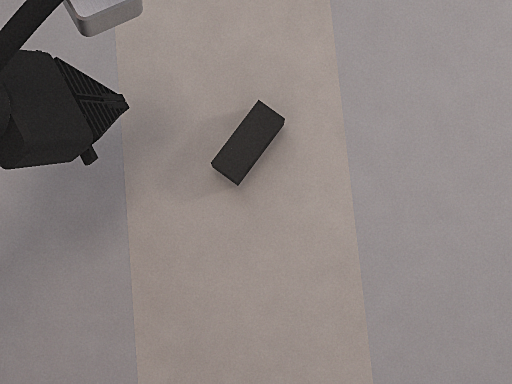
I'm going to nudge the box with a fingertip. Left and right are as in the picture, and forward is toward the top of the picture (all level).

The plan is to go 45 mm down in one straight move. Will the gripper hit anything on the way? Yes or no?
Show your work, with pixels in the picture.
Path of the gripper's tip: (118, 107) to (129, 120)
Height above the table: 61 mm to 16 mm
Nothing is in the way.
Answer: No
